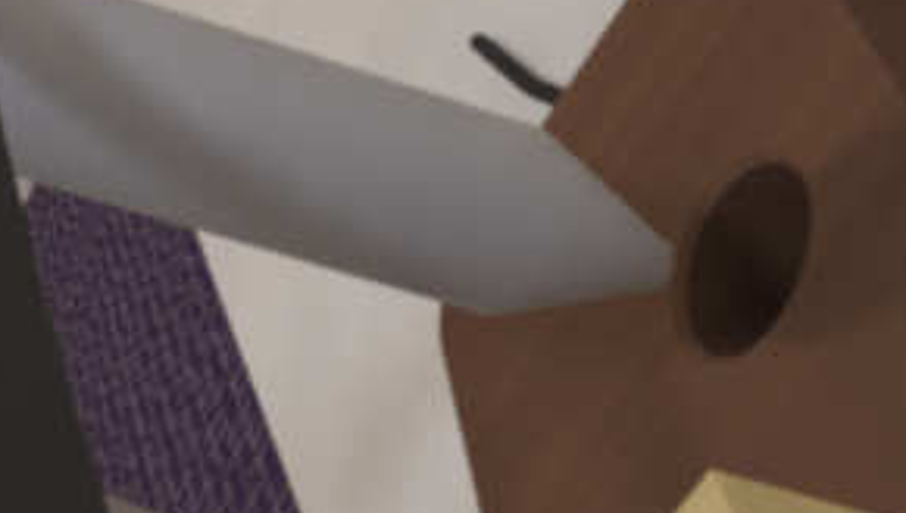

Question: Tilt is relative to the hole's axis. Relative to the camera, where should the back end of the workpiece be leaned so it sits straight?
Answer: Away from the camera
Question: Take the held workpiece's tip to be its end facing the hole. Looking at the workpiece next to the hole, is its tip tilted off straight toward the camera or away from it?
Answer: Its tip is tilted off away from the camera.
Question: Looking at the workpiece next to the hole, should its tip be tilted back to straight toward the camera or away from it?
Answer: Its tip should be tilted back toward the camera.
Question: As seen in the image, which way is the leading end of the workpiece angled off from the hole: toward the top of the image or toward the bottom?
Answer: top
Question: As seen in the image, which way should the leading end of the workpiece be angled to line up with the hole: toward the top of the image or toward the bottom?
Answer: bottom
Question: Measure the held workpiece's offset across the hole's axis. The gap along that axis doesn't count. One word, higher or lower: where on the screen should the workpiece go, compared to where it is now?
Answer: higher
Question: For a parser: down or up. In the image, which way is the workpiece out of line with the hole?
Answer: down
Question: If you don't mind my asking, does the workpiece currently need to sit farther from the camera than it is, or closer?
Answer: farther
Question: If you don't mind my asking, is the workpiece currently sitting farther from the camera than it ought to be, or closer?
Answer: closer
